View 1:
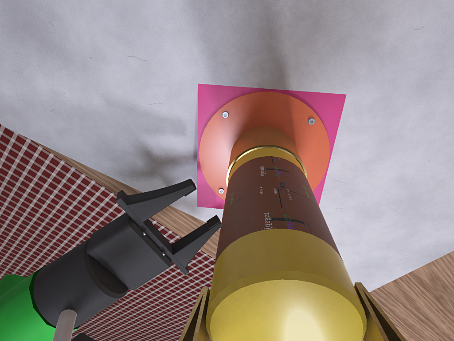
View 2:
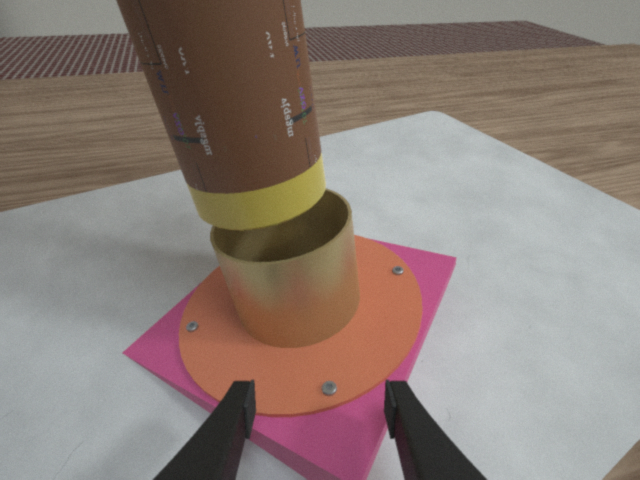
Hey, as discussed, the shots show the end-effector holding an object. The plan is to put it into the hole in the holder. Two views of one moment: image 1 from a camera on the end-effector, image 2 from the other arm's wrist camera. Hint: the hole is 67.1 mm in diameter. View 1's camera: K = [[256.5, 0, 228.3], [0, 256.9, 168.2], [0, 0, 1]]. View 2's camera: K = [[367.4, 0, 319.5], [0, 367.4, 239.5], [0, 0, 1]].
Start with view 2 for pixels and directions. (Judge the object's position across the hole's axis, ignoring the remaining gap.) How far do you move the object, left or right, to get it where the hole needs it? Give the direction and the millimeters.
5.9 mm right

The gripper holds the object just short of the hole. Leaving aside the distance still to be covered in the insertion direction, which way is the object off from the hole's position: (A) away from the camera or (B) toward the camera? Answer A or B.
A

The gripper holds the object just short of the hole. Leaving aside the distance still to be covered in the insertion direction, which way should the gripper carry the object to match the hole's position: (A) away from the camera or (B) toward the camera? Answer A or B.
B

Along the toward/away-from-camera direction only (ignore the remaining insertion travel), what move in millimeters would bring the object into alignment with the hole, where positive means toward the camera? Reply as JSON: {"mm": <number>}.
{"mm": 3.3}
